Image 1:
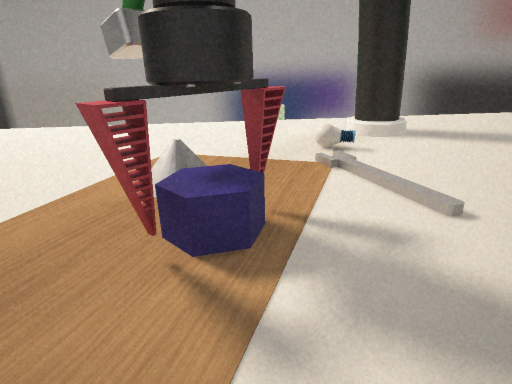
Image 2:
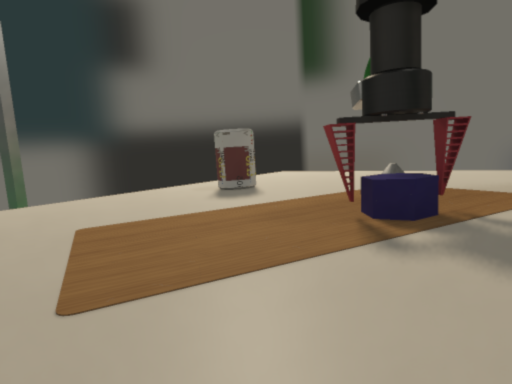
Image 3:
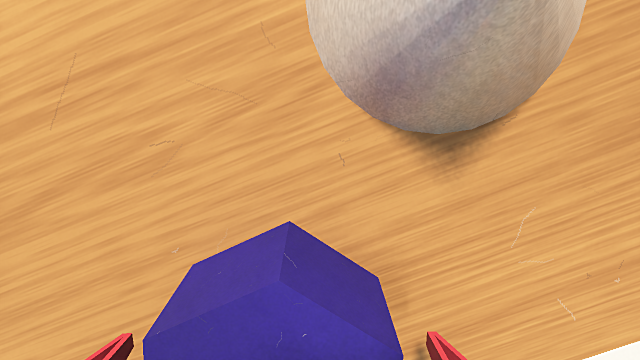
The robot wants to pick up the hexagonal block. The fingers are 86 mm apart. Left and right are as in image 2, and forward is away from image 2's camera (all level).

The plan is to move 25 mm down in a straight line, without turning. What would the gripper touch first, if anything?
The table
